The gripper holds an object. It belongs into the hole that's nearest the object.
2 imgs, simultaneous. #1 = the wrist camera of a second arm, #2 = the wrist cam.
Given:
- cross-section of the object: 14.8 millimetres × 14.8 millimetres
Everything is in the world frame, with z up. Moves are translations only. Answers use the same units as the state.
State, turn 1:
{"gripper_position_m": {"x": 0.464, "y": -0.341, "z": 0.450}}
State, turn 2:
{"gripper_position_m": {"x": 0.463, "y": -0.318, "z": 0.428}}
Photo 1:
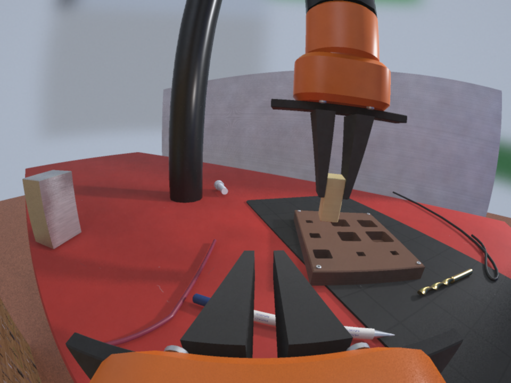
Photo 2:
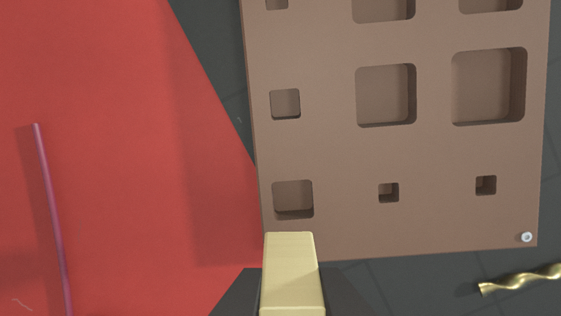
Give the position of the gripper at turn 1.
{"x": 0.464, "y": -0.341, "z": 0.450}
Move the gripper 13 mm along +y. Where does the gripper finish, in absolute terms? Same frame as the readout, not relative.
{"x": 0.463, "y": -0.305, "z": 0.428}
